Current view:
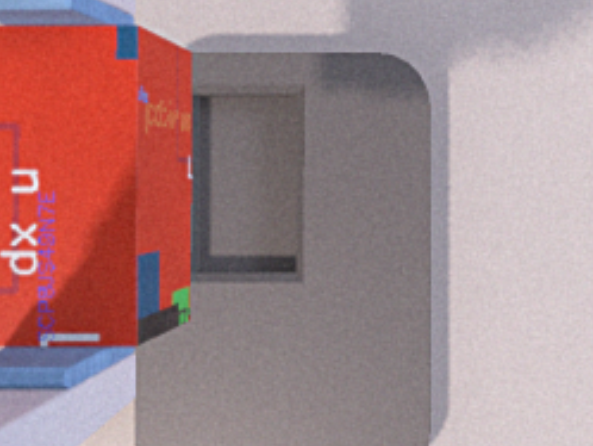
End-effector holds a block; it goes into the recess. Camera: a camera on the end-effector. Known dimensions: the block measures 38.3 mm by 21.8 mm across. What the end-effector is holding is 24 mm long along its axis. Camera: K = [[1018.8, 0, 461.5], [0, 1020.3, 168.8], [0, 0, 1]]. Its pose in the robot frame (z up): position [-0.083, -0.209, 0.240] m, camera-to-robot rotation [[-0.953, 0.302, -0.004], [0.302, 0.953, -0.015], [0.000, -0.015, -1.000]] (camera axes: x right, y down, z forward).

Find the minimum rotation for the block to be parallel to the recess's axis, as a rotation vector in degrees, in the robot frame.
[0, 0, 0]

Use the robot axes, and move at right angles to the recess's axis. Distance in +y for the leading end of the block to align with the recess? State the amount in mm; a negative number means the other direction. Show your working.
Move right ≈ 0.4 mm, along [-0.95, 0.30, 0.00]
Move down in the image ≈ -0.4 mm, along [0.30, 0.95, 0.00]
y: 0.4 × 0.3 + -0.4 × 0.95 = -0.3 mm
=> -0.3

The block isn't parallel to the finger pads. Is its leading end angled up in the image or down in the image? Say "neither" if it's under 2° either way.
neither

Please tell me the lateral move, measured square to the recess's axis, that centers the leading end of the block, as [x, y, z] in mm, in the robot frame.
[-0.5, -0.3, 0.0]
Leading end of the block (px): [115, 185]
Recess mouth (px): [242, 183]
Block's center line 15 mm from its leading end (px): [75, 185]
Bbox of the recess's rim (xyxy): [188, 93, 295, 273]
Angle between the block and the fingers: 1°
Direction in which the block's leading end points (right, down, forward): [0.00, 0.02, 1.00]
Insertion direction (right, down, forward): [0.00, 0.02, 1.00]
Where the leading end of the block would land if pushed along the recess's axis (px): [240, 185]
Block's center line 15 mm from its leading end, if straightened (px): [75, 185]
